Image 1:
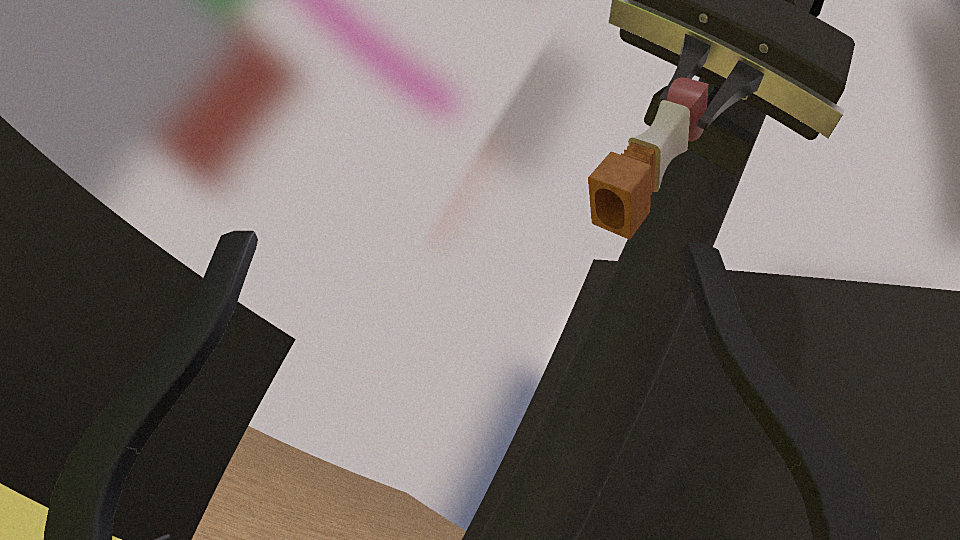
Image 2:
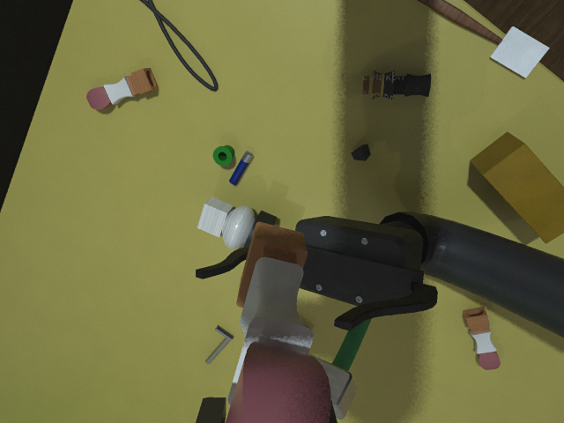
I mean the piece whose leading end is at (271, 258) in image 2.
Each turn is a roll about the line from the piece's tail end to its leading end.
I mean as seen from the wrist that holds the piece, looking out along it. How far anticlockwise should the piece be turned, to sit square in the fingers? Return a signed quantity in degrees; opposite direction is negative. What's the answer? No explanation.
+14
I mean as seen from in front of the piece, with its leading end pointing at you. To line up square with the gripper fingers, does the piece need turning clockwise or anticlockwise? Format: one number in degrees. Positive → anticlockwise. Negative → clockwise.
-14
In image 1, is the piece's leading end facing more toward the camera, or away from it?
Toward
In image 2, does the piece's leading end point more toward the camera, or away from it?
Away
